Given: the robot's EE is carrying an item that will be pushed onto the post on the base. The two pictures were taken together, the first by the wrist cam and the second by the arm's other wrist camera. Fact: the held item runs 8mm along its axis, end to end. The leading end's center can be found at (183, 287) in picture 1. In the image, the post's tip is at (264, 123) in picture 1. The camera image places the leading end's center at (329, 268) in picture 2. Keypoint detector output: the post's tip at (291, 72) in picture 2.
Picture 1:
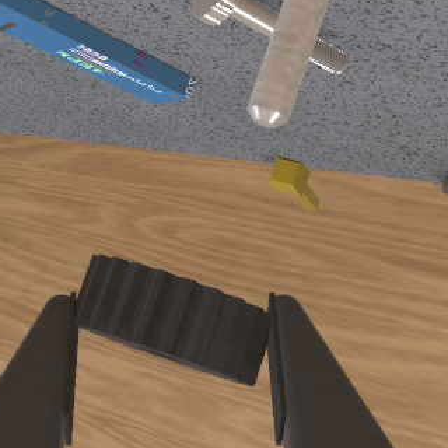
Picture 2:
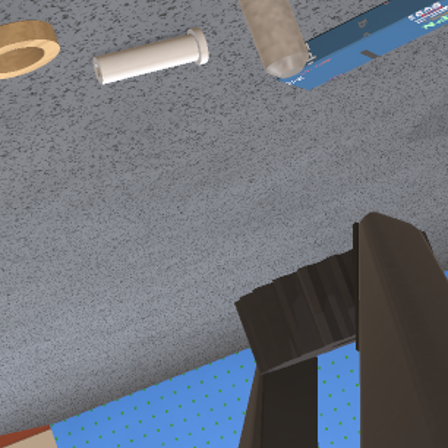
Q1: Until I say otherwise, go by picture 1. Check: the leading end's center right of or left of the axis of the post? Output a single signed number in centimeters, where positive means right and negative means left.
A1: -0.3
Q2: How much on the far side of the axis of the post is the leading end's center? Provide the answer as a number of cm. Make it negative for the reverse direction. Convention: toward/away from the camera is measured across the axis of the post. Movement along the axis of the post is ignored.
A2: -0.3
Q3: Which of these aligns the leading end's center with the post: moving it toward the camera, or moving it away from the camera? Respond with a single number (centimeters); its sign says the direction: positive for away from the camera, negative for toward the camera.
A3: 0.3
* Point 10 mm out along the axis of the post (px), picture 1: (237, 202)
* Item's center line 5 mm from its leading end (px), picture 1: (169, 329)
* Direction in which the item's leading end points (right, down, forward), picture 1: [0.33, -0.93, 0.15]
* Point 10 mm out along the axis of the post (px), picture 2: (323, 155)
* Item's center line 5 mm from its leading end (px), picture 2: (346, 311)
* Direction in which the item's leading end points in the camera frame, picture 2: [-0.35, -0.92, 0.16]
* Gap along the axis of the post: 2.2 cm
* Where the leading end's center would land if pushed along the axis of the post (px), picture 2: (259, 85)
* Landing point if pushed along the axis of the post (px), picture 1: (244, 111)
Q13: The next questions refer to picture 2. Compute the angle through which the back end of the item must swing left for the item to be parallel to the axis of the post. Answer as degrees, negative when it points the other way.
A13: 0
